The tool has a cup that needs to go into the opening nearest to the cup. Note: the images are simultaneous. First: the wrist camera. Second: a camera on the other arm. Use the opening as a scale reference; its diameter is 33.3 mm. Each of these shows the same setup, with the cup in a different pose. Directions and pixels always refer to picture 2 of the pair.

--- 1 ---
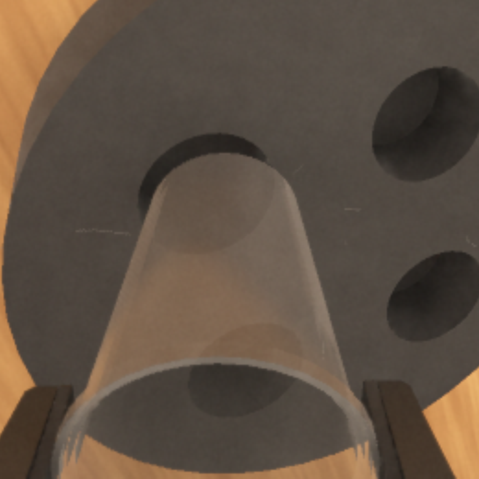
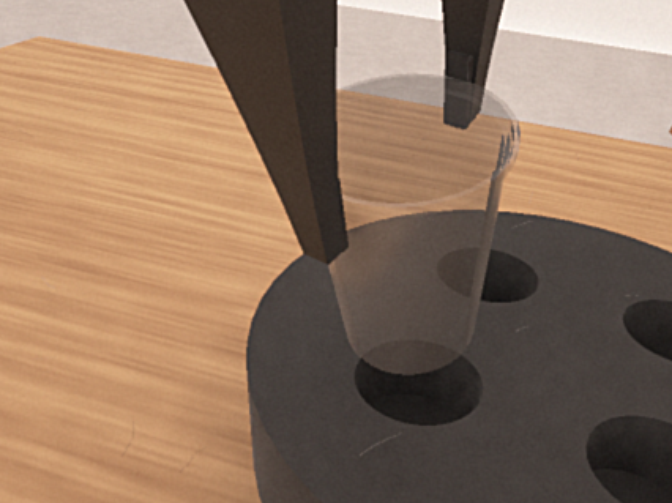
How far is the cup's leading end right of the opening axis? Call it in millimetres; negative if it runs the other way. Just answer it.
-4.4
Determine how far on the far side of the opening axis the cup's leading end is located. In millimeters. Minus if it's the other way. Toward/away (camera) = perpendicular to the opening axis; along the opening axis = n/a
2.3
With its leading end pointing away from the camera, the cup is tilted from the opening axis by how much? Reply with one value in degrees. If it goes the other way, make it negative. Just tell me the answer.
14
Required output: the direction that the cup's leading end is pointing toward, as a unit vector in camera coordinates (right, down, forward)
[0.08, 0.59, 0.80]
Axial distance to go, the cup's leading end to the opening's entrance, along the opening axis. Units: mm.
15.5 mm

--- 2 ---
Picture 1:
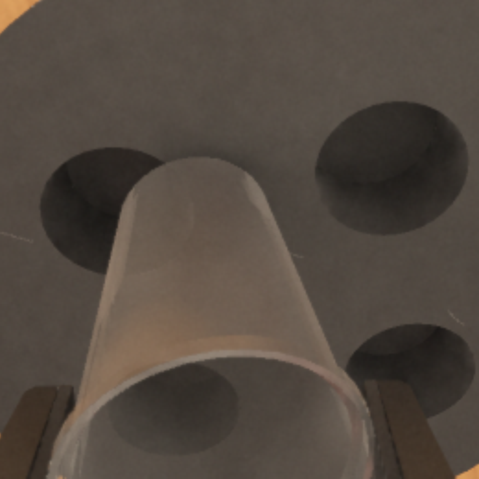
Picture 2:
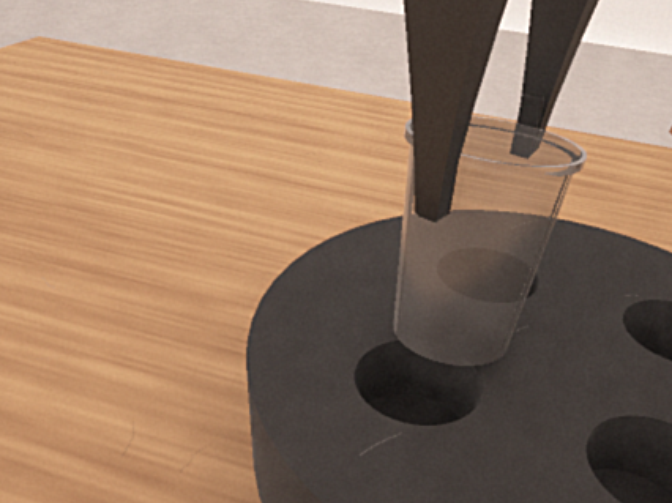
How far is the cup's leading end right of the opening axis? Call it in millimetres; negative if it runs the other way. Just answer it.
6.0
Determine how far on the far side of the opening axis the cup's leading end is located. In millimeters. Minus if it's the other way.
16.0
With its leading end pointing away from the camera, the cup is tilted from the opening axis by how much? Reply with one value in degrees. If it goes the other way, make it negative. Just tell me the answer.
-6
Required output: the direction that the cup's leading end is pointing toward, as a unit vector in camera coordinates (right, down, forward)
[-0.12, 0.81, 0.57]
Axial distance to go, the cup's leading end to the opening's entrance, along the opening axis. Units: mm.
4.6 mm

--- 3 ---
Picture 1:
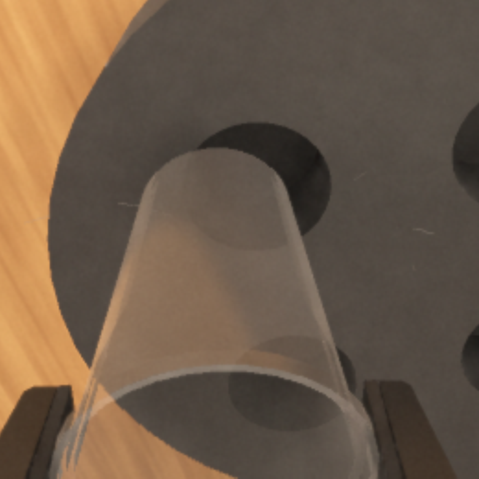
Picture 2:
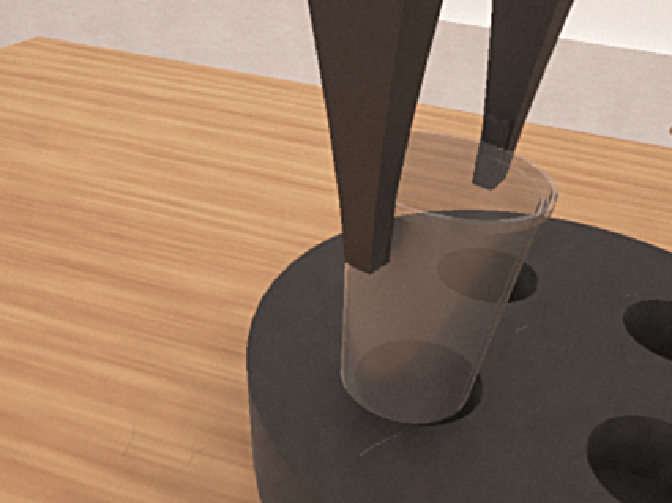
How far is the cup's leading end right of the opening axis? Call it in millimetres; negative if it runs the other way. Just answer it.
-3.3
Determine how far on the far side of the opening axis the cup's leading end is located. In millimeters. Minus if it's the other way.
-8.2
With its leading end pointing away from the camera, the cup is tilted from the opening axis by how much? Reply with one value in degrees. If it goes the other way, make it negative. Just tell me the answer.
-1
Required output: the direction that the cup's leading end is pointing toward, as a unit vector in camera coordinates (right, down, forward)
[-0.12, 0.75, 0.65]
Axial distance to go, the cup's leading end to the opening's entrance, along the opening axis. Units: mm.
7.0 mm
